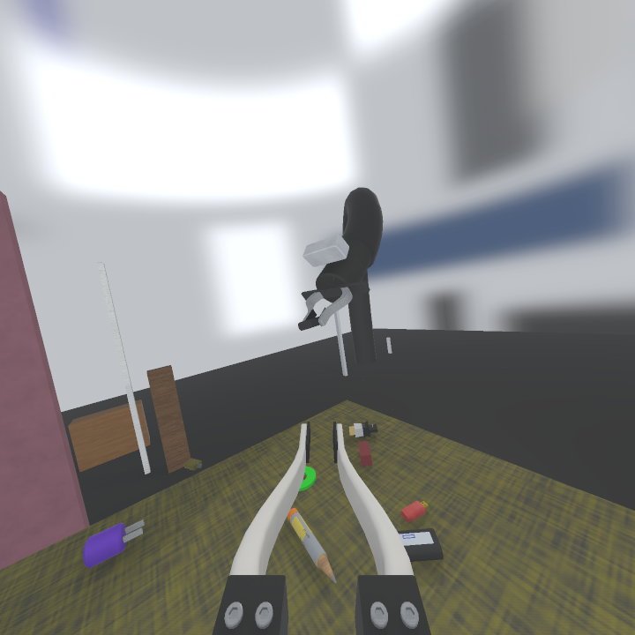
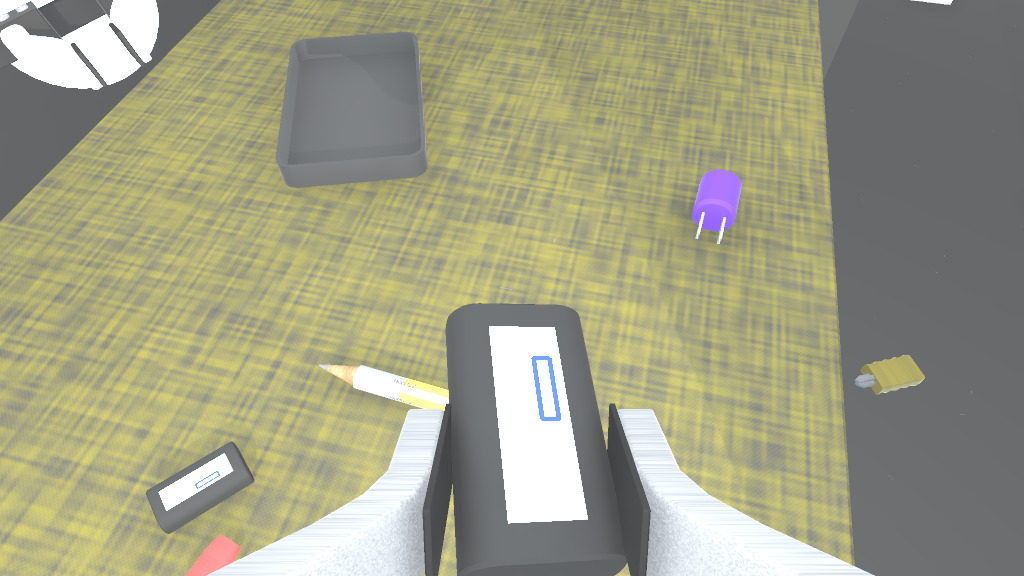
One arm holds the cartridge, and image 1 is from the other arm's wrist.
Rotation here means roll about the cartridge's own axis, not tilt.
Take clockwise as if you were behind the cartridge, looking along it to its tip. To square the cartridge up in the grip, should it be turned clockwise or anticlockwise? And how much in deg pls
10° anticlockwise
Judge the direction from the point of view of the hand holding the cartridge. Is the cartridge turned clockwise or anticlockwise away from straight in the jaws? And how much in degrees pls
10° clockwise
